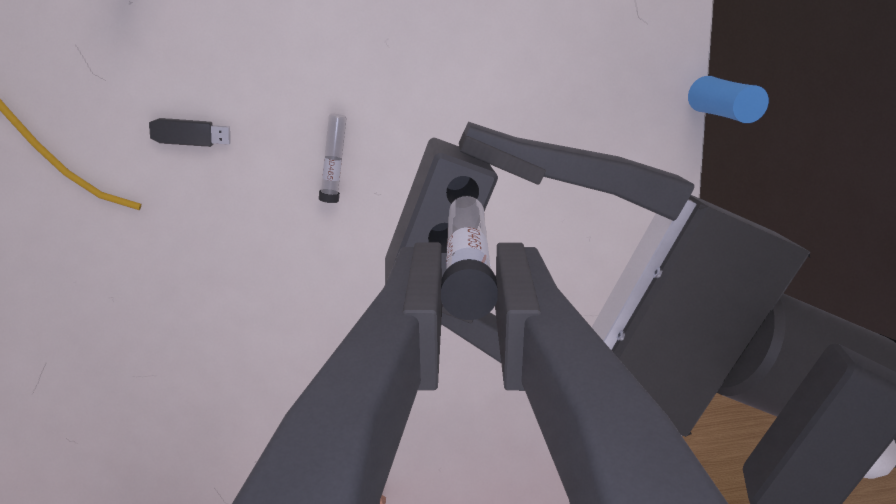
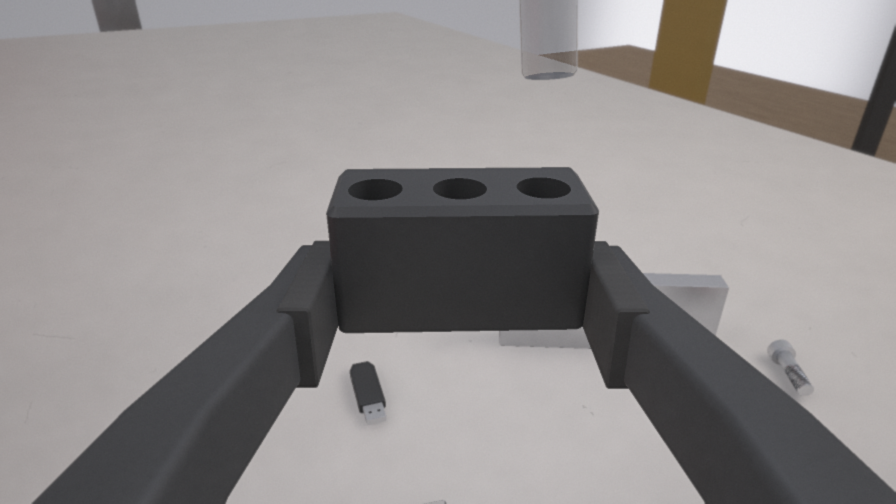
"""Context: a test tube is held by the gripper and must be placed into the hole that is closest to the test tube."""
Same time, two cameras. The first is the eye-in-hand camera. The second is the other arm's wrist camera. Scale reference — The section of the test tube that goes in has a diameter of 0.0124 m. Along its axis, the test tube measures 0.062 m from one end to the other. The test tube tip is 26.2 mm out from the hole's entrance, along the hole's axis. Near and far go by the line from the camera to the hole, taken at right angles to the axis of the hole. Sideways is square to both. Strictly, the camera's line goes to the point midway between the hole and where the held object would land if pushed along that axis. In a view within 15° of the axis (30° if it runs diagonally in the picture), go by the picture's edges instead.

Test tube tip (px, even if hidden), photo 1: (466, 211)
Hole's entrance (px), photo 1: (462, 192)
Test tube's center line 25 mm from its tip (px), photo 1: (467, 239)
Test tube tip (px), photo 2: (549, 75)
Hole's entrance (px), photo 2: (543, 187)
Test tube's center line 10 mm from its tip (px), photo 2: (548, 28)
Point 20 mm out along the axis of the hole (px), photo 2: (550, 105)
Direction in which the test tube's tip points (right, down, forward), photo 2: [0.08, 0.91, 0.41]
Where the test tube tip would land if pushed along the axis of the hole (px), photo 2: (540, 184)
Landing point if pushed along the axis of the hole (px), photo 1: (457, 191)
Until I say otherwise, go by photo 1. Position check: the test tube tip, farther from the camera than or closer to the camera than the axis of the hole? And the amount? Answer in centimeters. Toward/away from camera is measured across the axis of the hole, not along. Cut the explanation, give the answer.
0.1 cm closer
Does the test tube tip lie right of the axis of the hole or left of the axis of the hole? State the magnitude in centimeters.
0.2 cm left
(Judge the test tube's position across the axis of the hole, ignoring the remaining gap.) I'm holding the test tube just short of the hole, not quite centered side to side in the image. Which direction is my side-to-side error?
Leftward.
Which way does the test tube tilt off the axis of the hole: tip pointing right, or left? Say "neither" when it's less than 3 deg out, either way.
Right
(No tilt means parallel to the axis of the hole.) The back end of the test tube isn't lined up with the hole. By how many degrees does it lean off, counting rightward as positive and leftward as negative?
-7°
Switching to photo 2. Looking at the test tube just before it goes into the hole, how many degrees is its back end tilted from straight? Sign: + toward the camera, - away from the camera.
-4°
